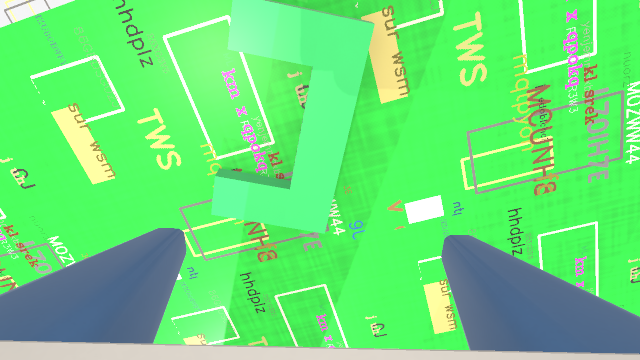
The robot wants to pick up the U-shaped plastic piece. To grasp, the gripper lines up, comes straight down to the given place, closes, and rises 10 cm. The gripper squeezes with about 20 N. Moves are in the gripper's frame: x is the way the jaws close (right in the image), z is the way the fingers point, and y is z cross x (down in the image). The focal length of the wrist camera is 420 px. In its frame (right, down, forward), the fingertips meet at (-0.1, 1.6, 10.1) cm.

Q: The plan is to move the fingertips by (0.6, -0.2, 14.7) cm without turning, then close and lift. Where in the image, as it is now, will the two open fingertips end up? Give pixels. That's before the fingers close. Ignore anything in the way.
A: (273, 89) and (384, 92)

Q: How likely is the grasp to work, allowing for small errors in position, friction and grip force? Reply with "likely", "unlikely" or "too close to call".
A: likely

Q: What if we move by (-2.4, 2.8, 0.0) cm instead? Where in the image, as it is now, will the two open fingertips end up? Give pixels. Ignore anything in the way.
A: (108, 327) and (338, 332)

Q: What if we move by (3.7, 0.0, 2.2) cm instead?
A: (335, 202) and (550, 207)
